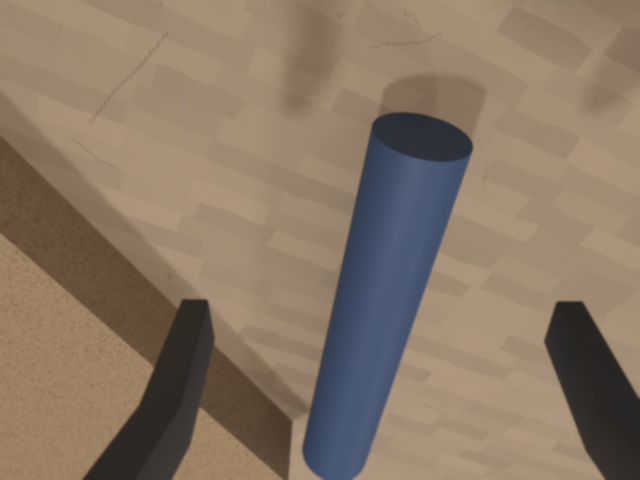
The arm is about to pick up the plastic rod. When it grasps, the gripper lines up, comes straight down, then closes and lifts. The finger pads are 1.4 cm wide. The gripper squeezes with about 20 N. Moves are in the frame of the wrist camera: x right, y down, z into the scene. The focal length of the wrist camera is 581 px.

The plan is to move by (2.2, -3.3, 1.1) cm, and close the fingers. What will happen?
The fingers miss it, and close on air.
